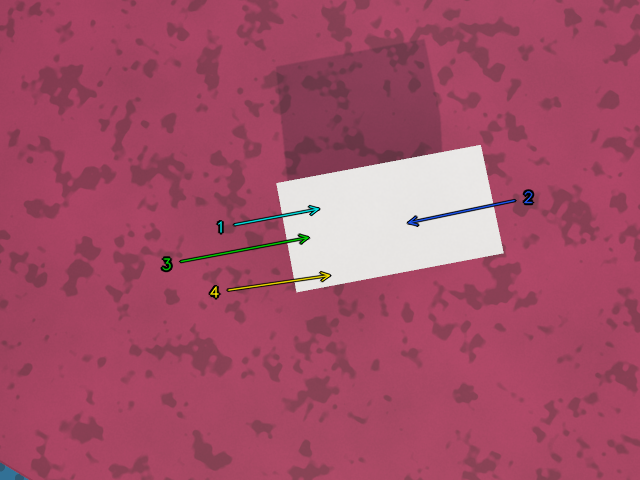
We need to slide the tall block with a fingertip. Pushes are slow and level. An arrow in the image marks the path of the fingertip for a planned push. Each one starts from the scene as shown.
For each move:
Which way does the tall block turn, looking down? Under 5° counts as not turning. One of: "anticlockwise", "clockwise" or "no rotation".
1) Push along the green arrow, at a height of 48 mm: no rotation
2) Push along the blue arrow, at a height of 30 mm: no rotation
